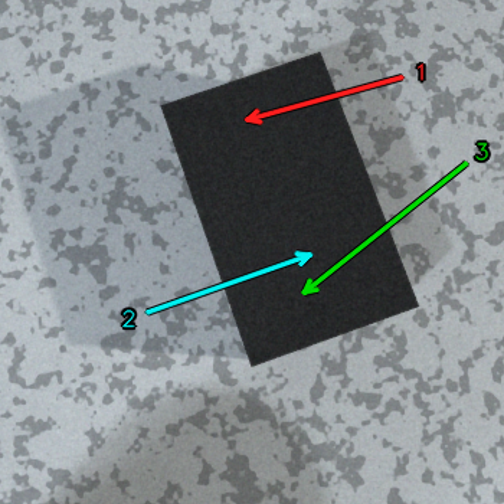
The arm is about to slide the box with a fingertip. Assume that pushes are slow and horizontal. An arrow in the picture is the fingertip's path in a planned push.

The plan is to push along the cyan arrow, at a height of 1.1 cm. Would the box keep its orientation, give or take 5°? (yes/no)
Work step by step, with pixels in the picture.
The push goes from [147, 312] to [309, 255].
In the picture, it goes mostly right.
The center of mass is at [283, 215]. Projected to the push's height, it's at [281, 219].
The push's line passes below the center of mass.
Pushing right, below the center of mass, turns it counterclockwise.
Answer: no
